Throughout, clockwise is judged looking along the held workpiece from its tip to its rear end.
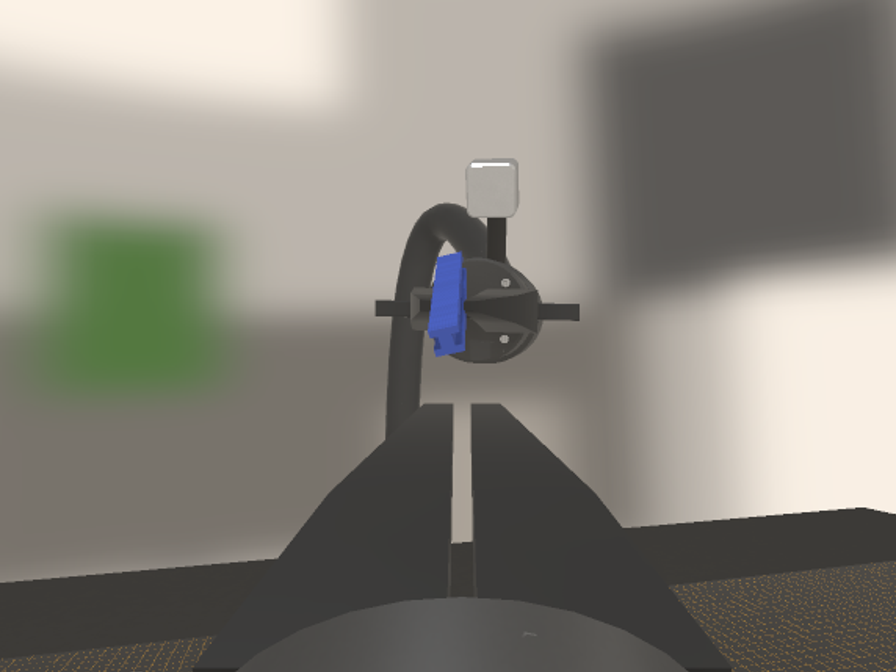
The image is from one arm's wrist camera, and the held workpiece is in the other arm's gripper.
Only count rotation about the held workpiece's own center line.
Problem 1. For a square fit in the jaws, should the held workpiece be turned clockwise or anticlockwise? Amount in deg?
Clockwise, 11.4°
